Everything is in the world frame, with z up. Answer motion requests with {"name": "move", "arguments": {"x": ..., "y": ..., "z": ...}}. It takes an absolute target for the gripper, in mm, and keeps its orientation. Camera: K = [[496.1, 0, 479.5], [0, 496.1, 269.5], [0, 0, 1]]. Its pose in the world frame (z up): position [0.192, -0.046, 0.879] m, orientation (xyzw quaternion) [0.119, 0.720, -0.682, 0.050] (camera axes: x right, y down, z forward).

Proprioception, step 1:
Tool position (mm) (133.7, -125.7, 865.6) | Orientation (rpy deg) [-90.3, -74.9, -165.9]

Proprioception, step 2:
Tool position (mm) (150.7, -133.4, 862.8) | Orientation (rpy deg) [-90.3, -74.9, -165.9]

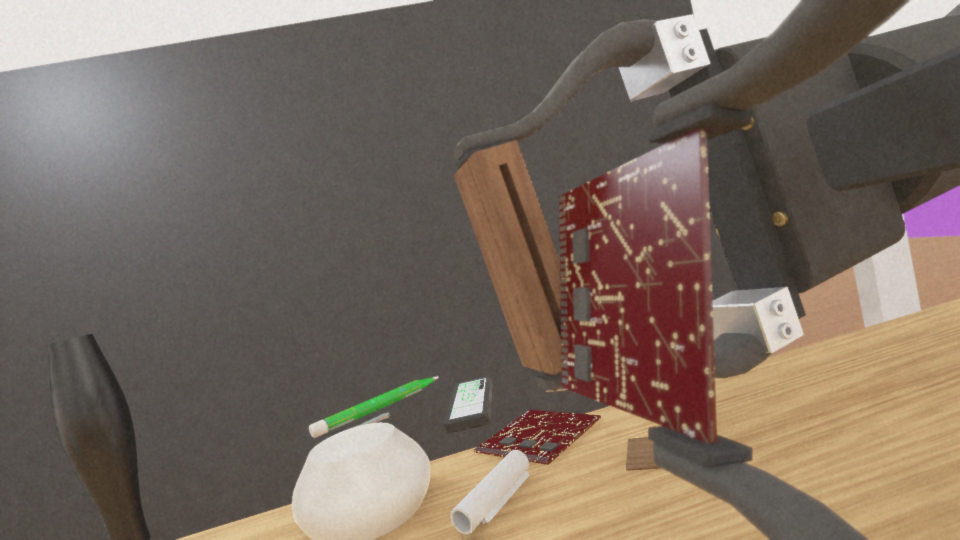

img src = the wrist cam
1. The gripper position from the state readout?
(150.7, -133.4, 862.8)
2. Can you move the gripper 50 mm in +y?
{"name": "move", "arguments": {"x": 150.7, "y": -83.4, "z": 862.8}}
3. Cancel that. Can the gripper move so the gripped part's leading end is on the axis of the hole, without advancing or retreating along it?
{"name": "move", "arguments": {"x": 155.6, "y": -133.1, "z": 873.5}}
